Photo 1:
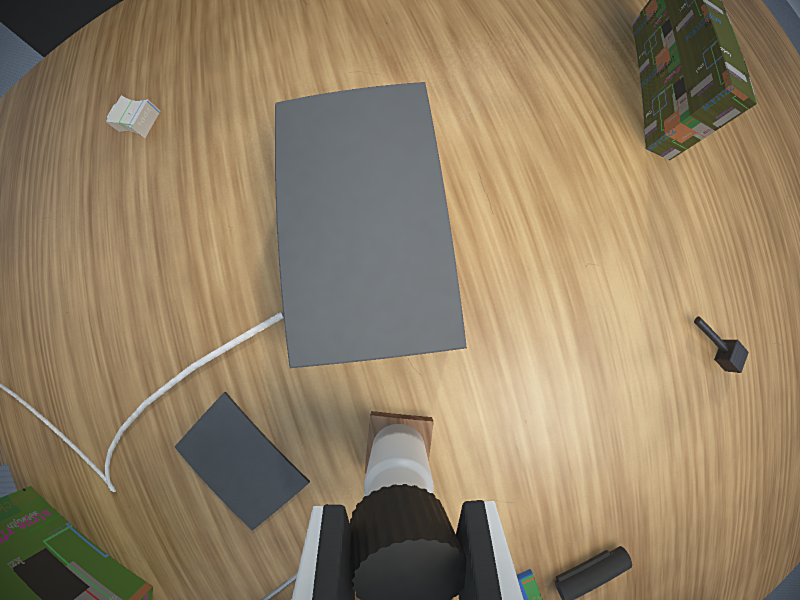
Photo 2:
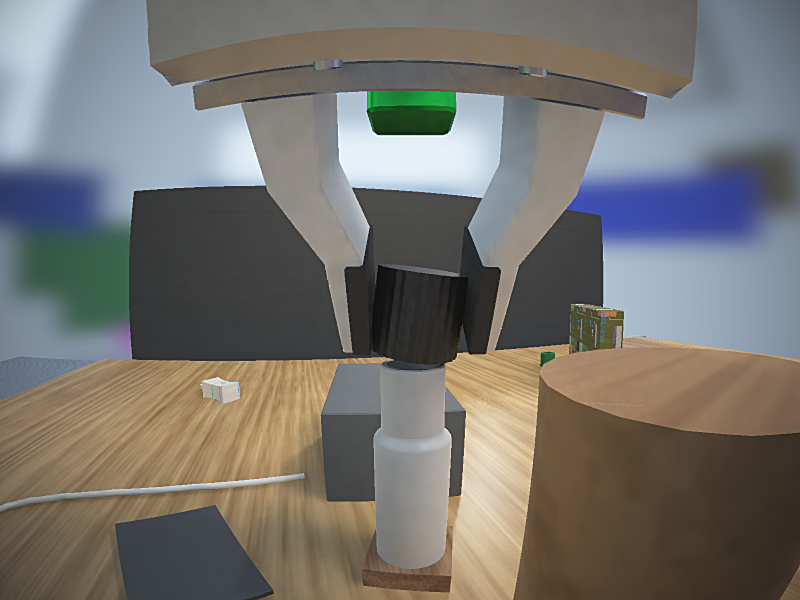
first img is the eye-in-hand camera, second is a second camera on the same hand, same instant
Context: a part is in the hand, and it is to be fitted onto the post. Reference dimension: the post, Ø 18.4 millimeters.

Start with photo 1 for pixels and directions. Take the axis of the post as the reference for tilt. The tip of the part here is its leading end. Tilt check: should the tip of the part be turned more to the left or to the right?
right
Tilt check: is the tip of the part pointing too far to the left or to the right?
left
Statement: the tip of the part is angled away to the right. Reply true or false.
false
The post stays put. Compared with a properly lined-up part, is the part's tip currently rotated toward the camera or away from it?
The tip is rotated 6° toward the camera.
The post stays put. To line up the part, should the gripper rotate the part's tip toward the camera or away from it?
Rotate the tip 6° away from the camera.
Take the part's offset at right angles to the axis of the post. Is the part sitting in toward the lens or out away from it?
in
